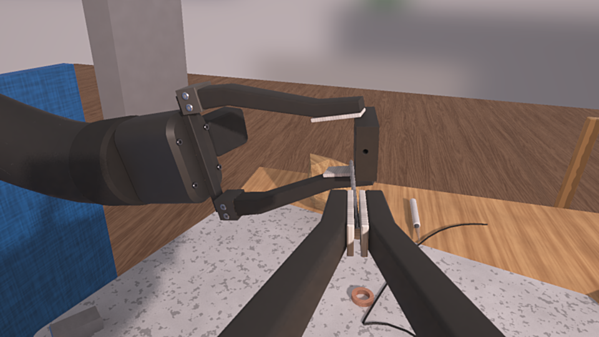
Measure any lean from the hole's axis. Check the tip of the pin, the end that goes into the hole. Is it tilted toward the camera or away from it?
Away from it
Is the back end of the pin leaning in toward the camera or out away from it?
toward
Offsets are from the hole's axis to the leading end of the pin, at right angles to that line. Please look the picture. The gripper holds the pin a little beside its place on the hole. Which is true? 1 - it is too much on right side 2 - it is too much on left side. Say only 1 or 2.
2
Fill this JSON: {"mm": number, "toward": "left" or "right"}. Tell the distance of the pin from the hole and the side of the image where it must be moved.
{"mm": 8.1, "toward": "right"}
